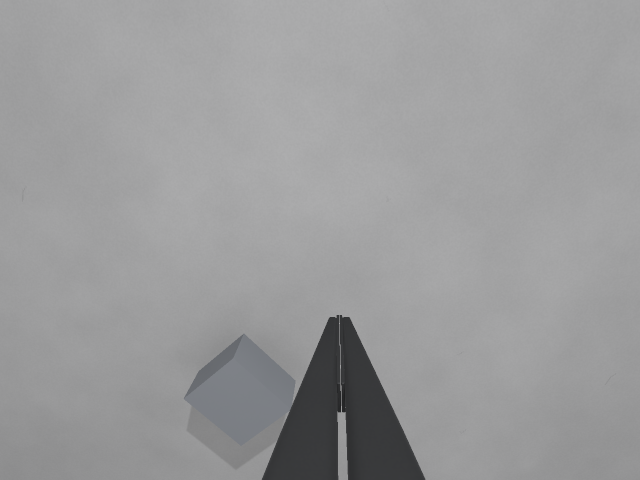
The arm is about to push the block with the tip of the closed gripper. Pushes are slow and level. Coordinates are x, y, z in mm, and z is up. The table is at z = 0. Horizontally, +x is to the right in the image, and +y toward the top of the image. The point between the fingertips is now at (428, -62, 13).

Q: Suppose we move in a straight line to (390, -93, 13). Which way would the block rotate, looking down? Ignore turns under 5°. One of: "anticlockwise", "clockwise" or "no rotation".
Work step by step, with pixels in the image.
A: The push goes from (339, 326) to (248, 389).
In the image, it goes mostly left.
The center of mass is at (242, 389). Projected to the push's height, it's at (239, 397).
The push's line passes through the center of mass.
Pushing left, through the center of mass, slides it with almost no turn.
Answer: no rotation
